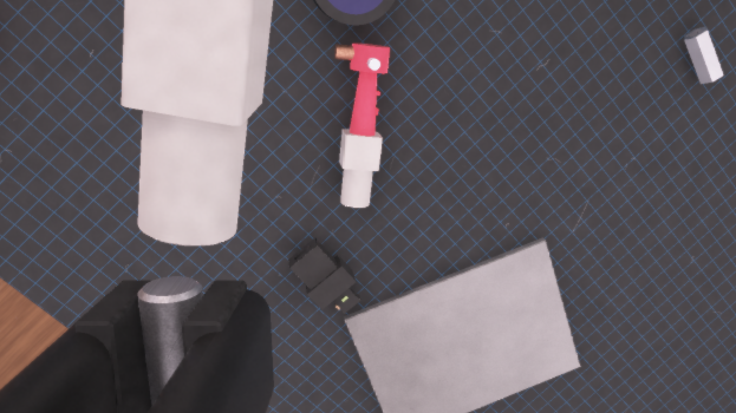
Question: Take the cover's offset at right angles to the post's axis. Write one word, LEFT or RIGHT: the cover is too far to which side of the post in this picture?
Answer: RIGHT
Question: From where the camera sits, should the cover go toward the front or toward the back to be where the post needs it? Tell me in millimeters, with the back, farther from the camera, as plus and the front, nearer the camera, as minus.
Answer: -2.8 mm
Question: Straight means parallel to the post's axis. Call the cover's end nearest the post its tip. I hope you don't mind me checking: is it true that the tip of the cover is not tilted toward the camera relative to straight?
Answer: Yes
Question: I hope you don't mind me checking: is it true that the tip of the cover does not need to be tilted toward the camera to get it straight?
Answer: No
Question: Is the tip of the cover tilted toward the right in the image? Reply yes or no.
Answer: no
